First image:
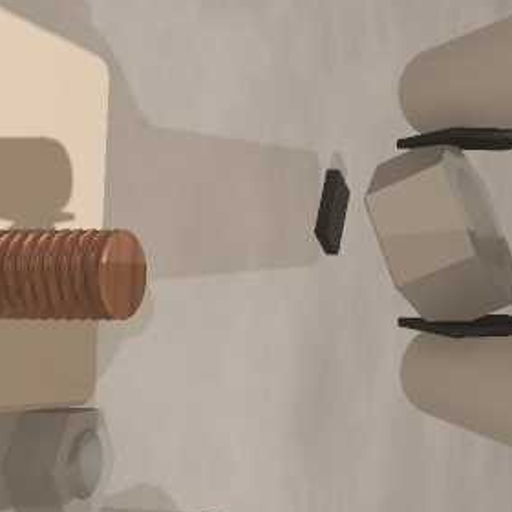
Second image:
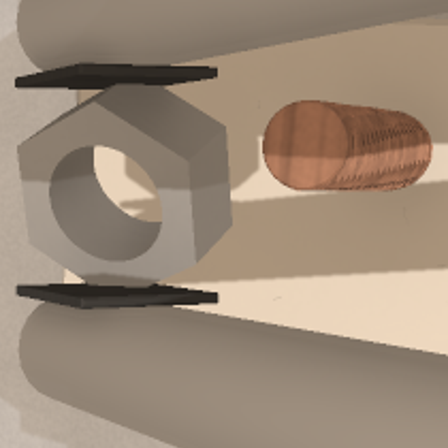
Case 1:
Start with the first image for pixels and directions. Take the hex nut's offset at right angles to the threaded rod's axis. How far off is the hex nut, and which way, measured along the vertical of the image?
3 mm toward the top
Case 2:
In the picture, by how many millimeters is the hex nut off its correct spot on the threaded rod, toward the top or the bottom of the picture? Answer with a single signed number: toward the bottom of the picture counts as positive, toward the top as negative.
-3 mm
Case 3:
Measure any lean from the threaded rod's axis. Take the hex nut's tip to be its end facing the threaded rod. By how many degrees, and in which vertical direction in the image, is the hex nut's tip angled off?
22° down
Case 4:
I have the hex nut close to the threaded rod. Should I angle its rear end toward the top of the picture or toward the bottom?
Bottom
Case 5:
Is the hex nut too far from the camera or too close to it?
Too far from the camera, by 3 mm.
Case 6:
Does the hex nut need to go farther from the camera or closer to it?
Closer to the camera, by 3 mm.
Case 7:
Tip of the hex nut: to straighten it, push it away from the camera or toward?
Toward
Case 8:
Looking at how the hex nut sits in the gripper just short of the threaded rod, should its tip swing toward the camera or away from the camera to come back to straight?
Its tip should swing 2° toward the camera.
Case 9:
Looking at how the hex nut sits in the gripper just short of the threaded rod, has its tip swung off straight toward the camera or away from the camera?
Its tip has swung 2° away from the camera.
